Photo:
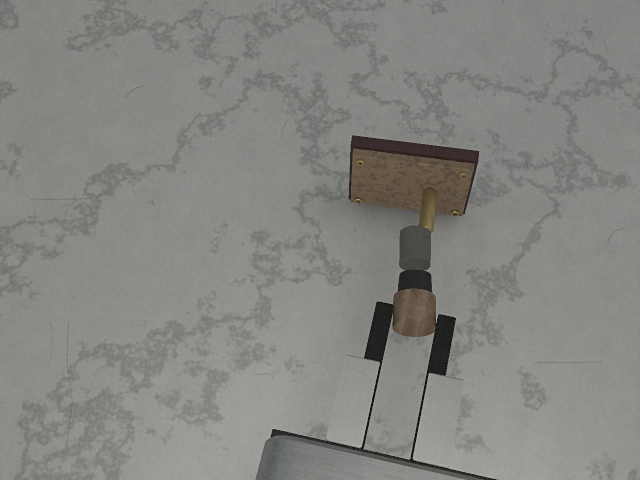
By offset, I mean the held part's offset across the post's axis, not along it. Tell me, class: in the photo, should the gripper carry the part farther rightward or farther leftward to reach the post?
It should carry it farther rightward.

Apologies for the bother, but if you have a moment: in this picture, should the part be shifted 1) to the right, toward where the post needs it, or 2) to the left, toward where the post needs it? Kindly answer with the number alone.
1

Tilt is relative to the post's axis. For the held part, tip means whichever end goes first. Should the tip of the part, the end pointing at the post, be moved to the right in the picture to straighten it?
Yes

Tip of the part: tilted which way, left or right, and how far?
6° to the left
